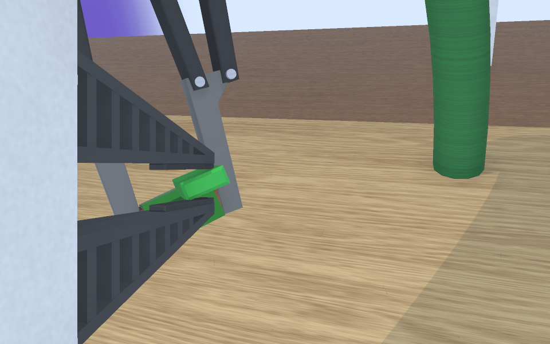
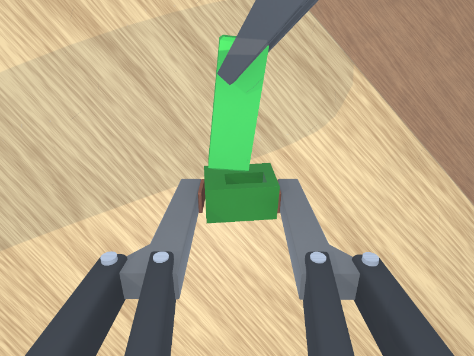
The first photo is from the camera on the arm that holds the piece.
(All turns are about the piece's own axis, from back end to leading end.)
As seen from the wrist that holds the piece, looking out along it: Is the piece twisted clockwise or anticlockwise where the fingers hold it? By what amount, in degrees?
Anticlockwise, 23°
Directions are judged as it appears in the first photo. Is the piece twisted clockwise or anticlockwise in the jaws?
Anticlockwise
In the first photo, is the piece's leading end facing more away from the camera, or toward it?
Away
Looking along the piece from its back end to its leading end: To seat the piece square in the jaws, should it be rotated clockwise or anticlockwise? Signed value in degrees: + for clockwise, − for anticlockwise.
23
